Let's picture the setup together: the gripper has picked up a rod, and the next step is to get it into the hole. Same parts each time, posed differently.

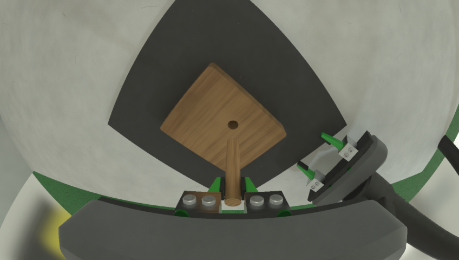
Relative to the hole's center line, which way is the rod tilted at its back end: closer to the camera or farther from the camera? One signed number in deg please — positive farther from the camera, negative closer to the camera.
0

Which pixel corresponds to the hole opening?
(233, 124)

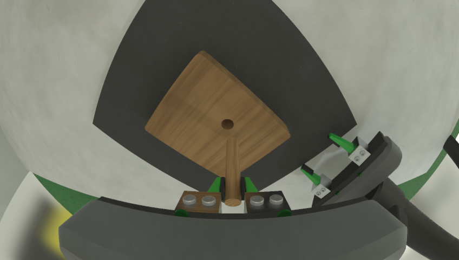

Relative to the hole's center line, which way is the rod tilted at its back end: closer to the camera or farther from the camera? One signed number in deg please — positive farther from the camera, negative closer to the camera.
0

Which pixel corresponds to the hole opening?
(227, 124)

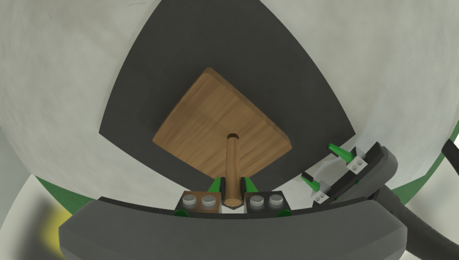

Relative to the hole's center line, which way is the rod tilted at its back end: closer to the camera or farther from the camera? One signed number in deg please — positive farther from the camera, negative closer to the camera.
0

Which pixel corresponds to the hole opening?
(232, 138)

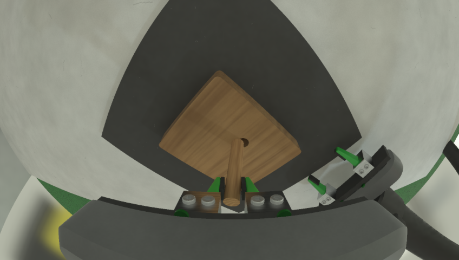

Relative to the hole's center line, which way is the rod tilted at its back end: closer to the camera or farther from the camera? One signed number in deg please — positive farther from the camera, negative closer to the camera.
-2

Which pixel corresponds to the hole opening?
(242, 142)
